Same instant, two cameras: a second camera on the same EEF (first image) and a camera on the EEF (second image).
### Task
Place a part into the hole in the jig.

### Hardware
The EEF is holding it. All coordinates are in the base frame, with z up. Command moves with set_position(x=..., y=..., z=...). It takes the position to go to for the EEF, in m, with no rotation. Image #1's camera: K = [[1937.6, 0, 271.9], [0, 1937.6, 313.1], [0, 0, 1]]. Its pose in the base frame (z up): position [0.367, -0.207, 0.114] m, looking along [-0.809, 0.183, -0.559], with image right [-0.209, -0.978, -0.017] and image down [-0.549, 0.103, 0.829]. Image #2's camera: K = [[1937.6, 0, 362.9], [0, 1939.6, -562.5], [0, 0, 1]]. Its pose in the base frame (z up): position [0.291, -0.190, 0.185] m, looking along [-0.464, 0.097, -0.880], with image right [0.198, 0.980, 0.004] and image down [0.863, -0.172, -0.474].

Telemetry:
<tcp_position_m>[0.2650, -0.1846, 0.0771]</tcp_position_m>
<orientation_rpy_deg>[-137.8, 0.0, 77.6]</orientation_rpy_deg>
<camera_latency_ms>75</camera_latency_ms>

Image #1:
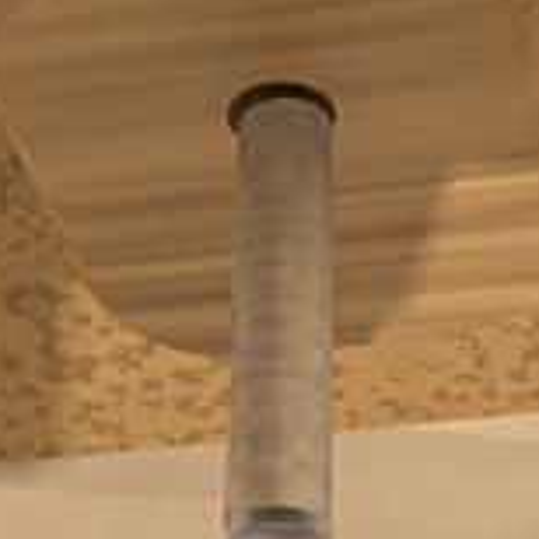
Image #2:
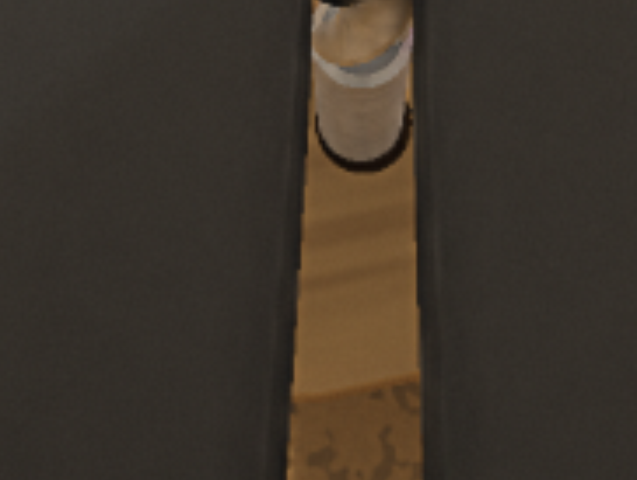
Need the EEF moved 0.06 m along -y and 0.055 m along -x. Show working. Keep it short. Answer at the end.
Now at [0.2650, -0.1846, 0.0771]
Move by [-0.0550, -0.0600, 0.0000]
x: 0.2650 - 0.0550 = 0.2100
y: -0.1846 - 0.0600 = -0.2446
z: 0.0771 + 0.0000 = 0.0771
Answer: set_position(x=0.2100, y=-0.2446, z=0.0771)

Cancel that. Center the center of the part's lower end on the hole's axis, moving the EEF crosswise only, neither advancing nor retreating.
set_position(x=0.2654, y=-0.1844, z=0.0771)

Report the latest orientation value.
[-137.8, 0.0, 77.6]
